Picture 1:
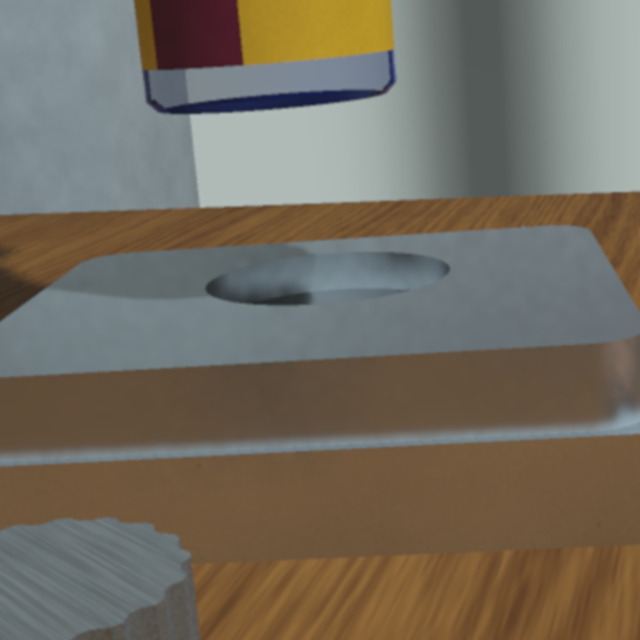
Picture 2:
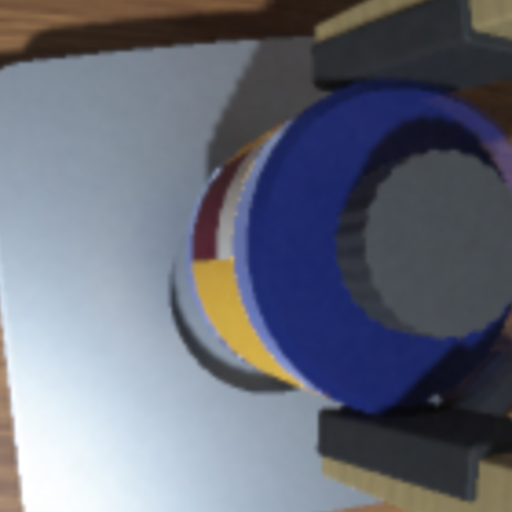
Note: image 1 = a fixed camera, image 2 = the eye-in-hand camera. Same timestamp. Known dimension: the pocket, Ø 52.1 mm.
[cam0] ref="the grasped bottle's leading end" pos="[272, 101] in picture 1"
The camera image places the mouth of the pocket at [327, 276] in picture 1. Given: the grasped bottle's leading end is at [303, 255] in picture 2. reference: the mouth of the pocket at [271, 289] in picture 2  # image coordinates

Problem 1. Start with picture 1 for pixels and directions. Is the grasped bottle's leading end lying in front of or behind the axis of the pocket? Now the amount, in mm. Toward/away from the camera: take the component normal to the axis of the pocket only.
in front, 1 mm
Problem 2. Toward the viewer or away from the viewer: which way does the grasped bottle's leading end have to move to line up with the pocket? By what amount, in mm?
away, 1 mm
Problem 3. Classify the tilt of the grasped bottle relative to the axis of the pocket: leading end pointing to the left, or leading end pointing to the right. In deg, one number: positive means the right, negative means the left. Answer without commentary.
0
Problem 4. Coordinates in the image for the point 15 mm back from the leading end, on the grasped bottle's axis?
[265, 25]
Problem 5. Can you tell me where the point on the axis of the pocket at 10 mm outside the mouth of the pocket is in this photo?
[323, 229]
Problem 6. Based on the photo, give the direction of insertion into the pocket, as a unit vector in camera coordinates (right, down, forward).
[0.08, 0.96, 0.25]
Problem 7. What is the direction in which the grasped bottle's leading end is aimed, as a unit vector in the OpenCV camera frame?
[0.08, 0.96, 0.25]
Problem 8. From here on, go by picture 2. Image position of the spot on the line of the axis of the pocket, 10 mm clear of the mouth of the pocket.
[282, 290]
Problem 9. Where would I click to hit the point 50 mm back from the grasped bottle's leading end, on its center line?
[396, 247]
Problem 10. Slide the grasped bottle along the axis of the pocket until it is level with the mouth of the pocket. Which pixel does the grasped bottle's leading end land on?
[260, 258]
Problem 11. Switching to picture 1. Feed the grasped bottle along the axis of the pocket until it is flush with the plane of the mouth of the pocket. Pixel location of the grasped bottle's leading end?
[289, 280]
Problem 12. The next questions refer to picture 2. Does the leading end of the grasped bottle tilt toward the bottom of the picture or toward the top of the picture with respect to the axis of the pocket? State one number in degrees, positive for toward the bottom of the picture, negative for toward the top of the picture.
0
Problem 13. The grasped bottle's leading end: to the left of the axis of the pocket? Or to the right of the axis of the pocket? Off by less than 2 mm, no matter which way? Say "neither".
left
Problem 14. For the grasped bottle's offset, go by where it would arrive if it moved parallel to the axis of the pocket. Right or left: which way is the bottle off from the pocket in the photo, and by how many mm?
Left, 3 mm
